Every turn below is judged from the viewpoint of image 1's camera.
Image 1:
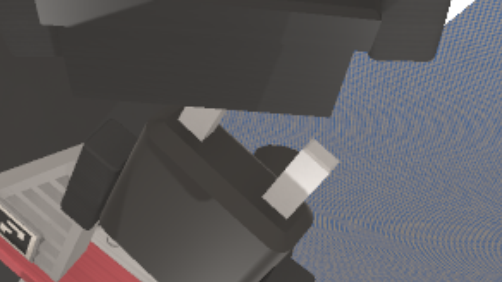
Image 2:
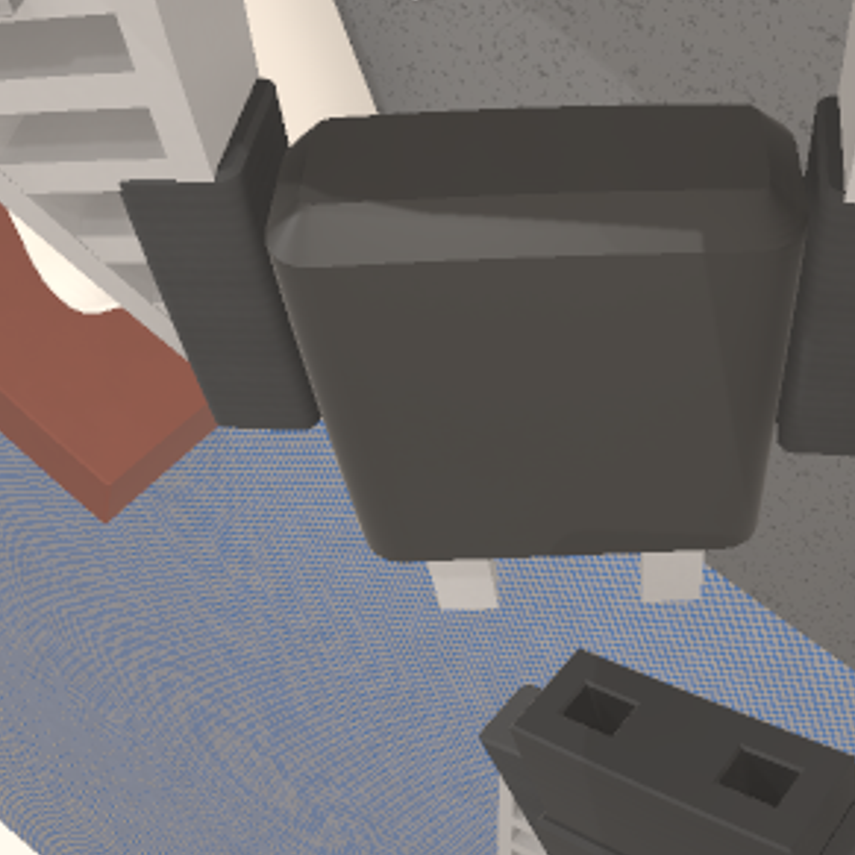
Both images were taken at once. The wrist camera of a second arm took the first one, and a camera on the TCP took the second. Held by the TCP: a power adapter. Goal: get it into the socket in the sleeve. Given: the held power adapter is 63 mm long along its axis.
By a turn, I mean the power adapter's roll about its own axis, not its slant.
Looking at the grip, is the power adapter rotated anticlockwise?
no
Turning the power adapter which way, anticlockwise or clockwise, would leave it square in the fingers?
anticlockwise
